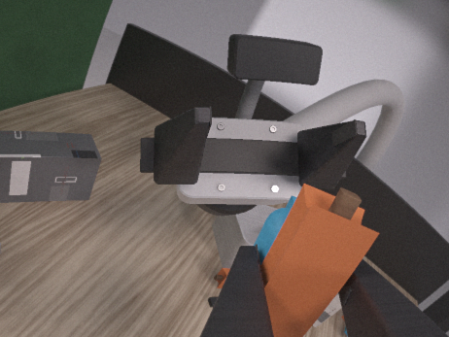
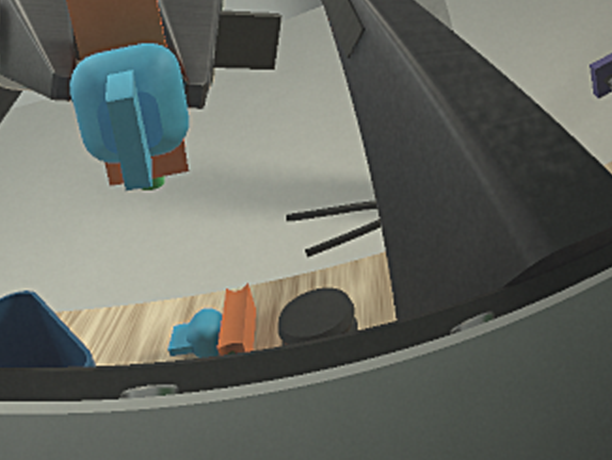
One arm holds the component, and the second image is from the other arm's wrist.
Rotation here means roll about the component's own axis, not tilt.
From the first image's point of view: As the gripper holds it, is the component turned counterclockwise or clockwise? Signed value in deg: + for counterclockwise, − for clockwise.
-18.8
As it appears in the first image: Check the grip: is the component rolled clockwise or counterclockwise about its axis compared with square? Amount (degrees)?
18.8° clockwise
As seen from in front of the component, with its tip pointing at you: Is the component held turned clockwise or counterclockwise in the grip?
Counterclockwise
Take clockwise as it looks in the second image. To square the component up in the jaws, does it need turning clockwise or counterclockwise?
Clockwise
